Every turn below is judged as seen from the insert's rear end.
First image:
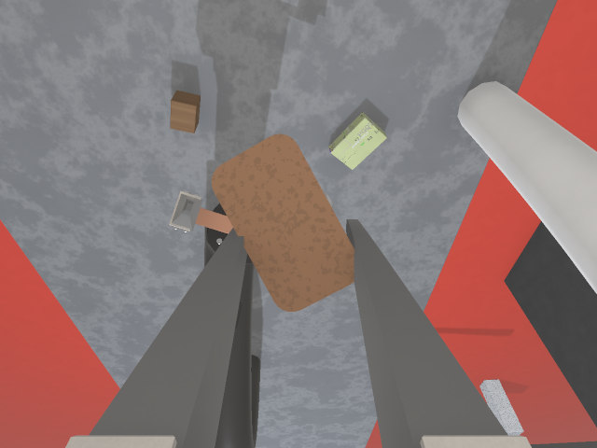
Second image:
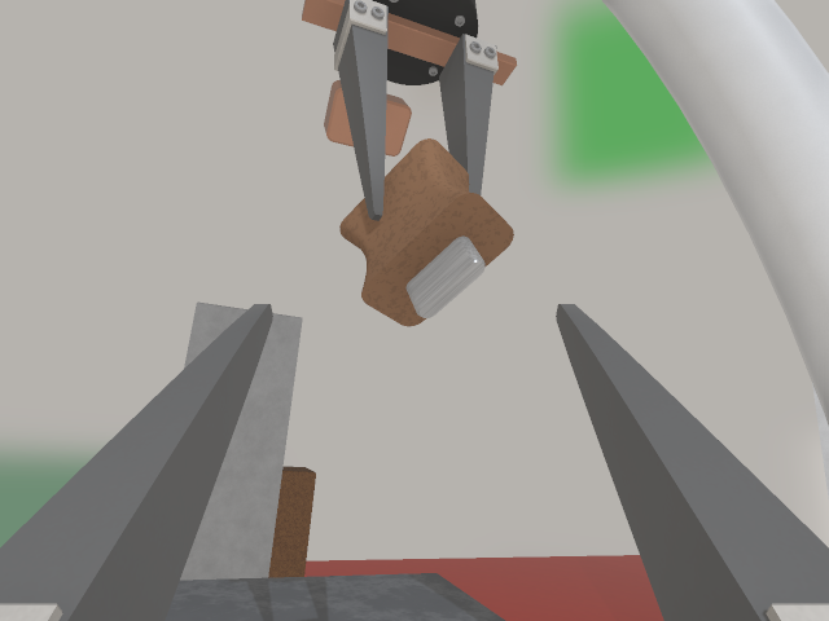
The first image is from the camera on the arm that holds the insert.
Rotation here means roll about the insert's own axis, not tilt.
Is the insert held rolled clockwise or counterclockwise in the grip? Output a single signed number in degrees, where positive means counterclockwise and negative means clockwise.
29
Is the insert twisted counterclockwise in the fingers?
Yes
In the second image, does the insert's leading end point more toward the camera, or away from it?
Toward
